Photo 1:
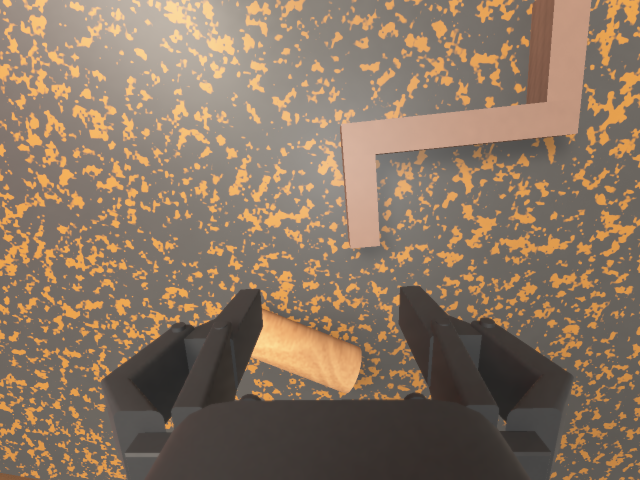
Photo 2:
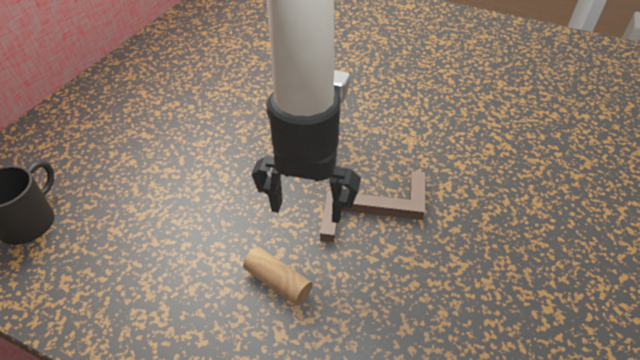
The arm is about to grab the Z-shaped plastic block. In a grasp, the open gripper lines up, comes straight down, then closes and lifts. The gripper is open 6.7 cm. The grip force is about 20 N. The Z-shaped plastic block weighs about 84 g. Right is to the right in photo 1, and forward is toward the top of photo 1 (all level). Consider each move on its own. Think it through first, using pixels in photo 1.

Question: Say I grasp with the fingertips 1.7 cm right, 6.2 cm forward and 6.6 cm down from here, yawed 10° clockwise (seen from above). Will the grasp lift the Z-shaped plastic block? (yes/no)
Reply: Open fingertips: (305, 167) and (406, 182)
Their height above the table: 1.0 cm
Way in: clear.
The fingers overlap it by 0.8 cm from their tips.
Width at the pads: 2.4 cm
Once gripped, the pads press on it head-on.
Weight: about 84 g
Center of mass: (452, 130), 6.5 cm horizontally from the middle of where it's gripped
The pads can hold that.
Answer: yes

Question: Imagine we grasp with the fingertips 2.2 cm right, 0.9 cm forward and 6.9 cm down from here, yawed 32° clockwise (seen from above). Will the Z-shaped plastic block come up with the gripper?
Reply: Open fingertips: (319, 227) and (399, 274)
Their height above the table: 0.7 cm
Way in: clear.
The fingers overlap it by 1.1 cm from their tips.
They meet a corner or a slope.
That's too steep for friction to hold.
Answer: No
